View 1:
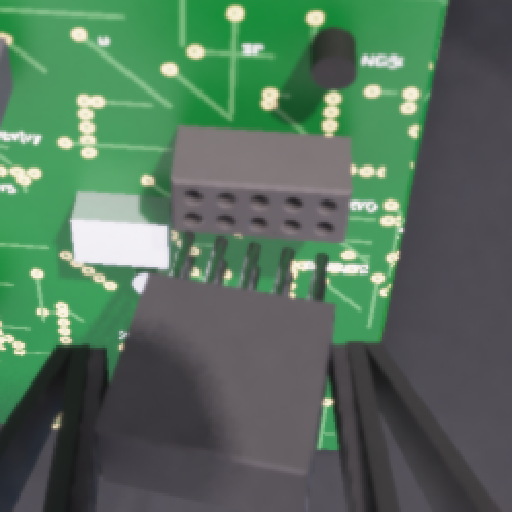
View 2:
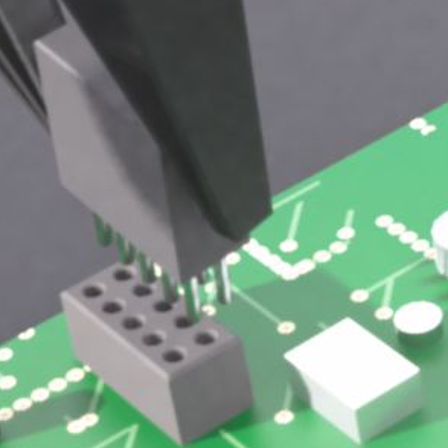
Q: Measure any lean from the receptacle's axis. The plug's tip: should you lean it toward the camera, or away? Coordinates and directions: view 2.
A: toward
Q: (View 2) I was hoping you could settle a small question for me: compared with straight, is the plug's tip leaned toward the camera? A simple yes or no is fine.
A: No
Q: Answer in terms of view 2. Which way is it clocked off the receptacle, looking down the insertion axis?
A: Counterclockwise
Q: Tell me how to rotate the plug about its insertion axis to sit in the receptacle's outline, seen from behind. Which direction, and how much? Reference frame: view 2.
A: Clockwise, 2 degrees
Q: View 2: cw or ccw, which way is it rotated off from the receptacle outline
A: ccw
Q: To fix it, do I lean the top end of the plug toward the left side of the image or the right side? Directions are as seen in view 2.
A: Left side
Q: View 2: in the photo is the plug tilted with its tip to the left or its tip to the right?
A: left
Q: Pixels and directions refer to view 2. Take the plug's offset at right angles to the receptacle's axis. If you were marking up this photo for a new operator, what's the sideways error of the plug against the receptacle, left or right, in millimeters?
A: Right, 2.3 mm
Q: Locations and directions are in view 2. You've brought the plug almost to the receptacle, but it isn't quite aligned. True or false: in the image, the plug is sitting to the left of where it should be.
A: False
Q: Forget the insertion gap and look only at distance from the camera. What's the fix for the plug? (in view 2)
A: Move it toward the camera.
